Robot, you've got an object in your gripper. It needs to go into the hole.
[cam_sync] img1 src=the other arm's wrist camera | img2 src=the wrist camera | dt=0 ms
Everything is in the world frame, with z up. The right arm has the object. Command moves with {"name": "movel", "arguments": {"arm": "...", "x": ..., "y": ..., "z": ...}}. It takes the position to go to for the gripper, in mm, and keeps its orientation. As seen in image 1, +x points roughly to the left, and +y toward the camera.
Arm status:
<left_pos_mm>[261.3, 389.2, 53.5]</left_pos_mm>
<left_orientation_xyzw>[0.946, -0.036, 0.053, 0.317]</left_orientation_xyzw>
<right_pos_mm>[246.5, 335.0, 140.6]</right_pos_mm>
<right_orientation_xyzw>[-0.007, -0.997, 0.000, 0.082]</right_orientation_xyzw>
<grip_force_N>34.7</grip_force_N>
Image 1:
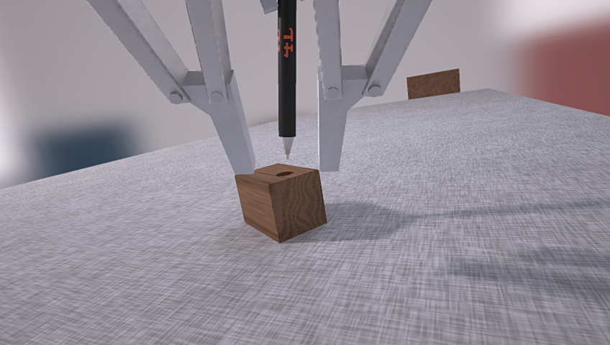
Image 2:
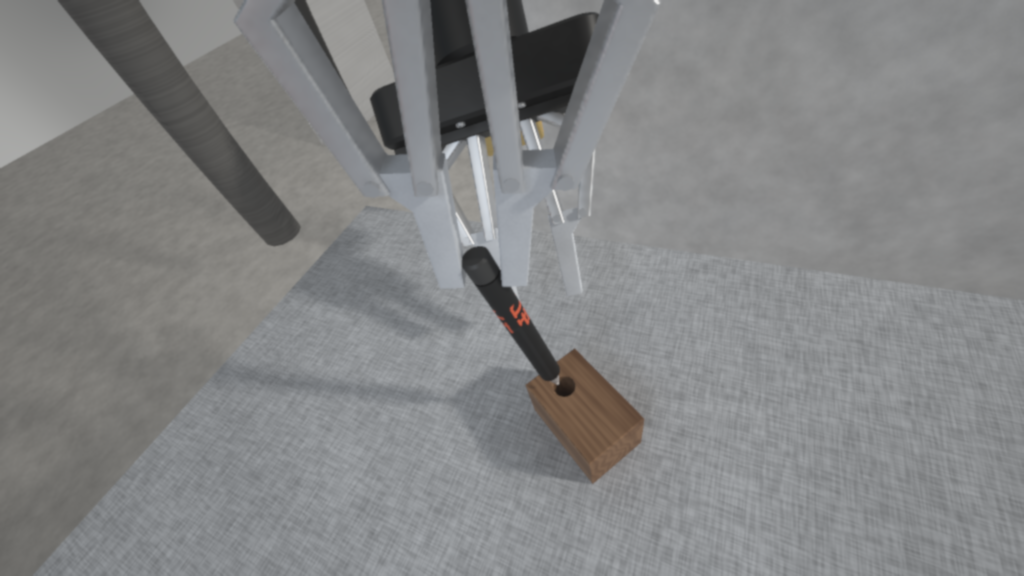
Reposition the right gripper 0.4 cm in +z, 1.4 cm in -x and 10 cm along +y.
{"name": "movel", "arguments": {"arm": "right", "x": 232.5, "y": 435.0, "z": 144.6}}
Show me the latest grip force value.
34.7 N
